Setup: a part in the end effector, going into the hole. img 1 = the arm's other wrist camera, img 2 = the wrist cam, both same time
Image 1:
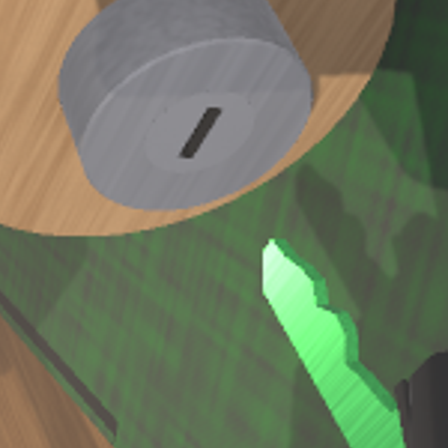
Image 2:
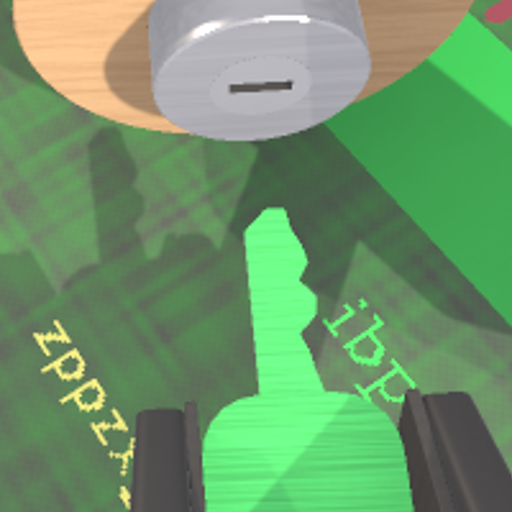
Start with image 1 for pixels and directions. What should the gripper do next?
Swing the part's tail end 5 deg left and 5 deg toward the camera, pivoting on its tip. Roll it 4 deg clockwise, as seen from its tail end. Move the part 2.3 mm left and 2.2 mm toward the camera. Then push it straight in.
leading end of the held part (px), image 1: x=273, y=246
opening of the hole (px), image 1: x=200, y=133
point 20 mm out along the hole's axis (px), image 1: x=255, y=256
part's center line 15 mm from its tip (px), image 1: x=335, y=352
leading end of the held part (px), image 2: x=274, y=210
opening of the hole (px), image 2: x=260, y=87
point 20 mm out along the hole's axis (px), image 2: x=278, y=211
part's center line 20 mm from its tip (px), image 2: x=290, y=356
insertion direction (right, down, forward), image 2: [-0.03, -0.89, 0.46]
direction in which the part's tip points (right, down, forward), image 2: [-0.03, -0.94, 0.35]
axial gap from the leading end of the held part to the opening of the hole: 18.4 mm
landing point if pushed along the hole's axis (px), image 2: x=258, y=99
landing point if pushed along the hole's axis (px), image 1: x=221, y=134
